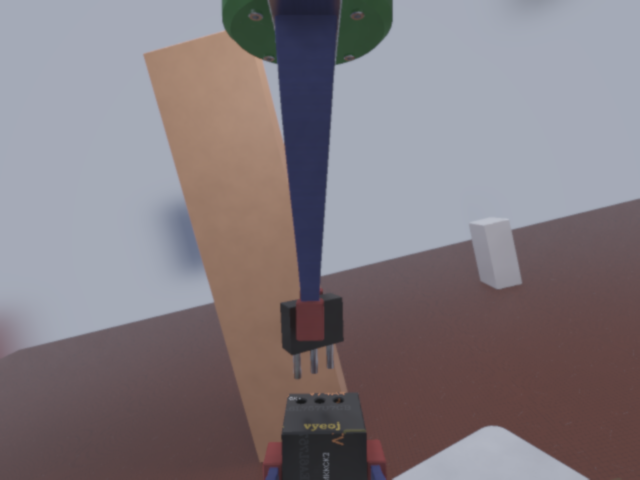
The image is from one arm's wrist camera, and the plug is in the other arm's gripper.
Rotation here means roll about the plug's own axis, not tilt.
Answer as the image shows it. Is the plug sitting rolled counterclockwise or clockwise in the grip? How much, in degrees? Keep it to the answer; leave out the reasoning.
counterclockwise, 30°
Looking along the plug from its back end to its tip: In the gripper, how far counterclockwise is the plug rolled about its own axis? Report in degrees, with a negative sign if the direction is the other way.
30
